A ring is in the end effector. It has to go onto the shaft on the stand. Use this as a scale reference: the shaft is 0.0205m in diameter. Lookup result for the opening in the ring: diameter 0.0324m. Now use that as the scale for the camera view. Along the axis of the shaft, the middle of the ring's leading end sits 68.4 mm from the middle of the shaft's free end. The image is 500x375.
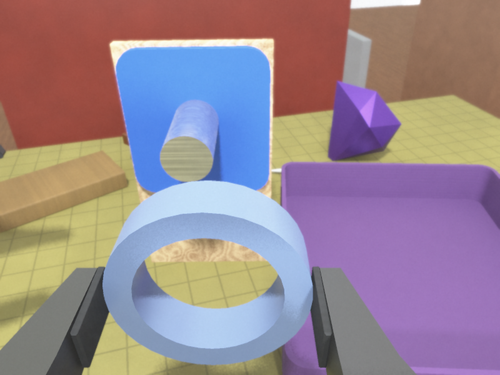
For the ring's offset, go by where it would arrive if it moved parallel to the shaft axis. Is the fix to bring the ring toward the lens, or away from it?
Away from the lens, 14.3 mm.

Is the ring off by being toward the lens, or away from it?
Toward the lens, 14.3 mm.

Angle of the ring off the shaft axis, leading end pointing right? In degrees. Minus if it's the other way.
1

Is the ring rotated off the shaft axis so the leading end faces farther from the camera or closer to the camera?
farther

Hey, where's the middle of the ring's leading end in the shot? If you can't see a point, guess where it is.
(212, 260)

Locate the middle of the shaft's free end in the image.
(186, 159)

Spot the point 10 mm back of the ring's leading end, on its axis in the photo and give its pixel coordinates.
(209, 291)

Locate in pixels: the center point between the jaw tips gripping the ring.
(210, 282)

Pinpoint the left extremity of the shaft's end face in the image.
(160, 154)

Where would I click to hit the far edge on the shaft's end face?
(182, 181)

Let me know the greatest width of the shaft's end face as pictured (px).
53

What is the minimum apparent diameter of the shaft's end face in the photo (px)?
45

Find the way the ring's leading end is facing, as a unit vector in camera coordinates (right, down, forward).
[0.00, -0.52, 0.86]

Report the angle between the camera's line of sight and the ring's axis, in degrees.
41

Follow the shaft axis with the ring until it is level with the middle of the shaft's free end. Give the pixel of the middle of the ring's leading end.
(226, 134)

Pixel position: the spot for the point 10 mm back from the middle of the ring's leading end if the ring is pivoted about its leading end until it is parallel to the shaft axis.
(209, 292)
